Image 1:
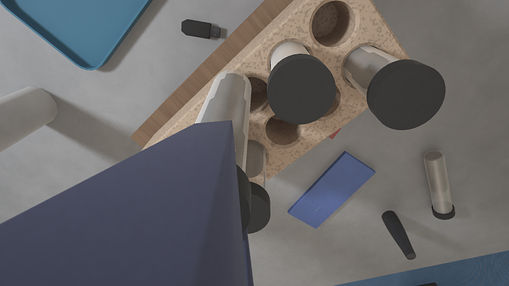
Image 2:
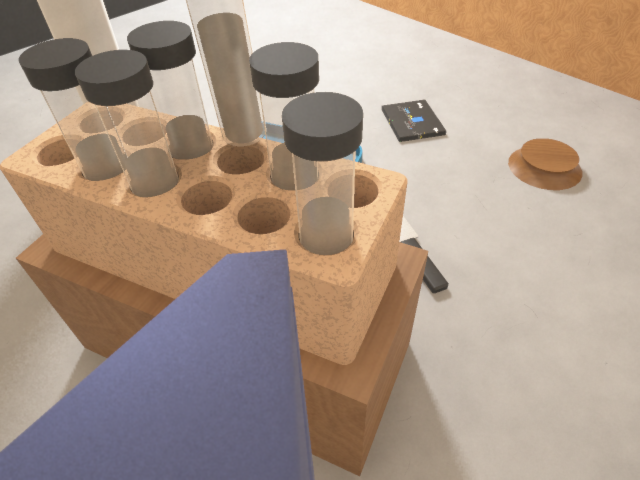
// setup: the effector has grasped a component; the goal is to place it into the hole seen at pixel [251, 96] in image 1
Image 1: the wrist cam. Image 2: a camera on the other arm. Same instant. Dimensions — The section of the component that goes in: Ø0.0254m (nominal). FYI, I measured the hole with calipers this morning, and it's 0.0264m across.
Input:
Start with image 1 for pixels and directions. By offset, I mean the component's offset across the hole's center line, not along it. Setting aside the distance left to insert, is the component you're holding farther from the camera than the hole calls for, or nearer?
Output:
Nearer
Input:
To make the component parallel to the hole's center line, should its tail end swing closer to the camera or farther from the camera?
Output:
Closer
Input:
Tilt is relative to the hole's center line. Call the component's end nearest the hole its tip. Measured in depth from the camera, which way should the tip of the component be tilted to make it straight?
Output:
Away from the camera
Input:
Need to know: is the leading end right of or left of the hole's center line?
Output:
Left
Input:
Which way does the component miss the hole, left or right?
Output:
left
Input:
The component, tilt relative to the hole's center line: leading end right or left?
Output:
Left
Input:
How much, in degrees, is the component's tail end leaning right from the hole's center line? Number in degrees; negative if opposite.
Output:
2
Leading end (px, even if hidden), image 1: (232, 88)
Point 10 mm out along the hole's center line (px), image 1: (251, 101)
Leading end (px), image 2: (244, 133)
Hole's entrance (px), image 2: (240, 157)
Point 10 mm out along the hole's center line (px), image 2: (237, 142)
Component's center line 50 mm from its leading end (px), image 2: (226, 50)
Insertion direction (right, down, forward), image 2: [0.03, 0.68, 0.73]
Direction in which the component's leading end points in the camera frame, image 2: [0.06, 0.65, 0.76]
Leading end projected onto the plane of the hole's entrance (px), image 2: (246, 141)
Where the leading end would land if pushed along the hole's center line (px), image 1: (233, 86)
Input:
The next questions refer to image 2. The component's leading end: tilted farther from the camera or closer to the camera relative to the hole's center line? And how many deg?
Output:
Farther, 2°
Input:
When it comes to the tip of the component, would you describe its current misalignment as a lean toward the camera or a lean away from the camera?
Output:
Away
